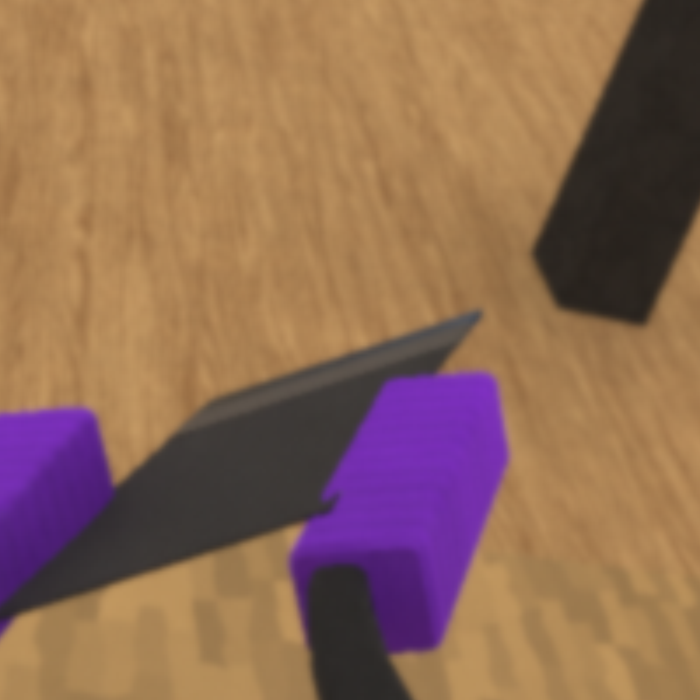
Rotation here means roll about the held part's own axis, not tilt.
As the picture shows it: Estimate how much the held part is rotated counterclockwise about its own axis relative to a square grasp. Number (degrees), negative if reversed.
14
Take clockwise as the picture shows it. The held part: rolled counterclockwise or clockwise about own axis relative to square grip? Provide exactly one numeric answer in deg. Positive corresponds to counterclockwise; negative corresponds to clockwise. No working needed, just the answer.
14
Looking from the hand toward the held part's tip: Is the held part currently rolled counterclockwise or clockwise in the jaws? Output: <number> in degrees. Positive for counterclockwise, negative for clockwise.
14
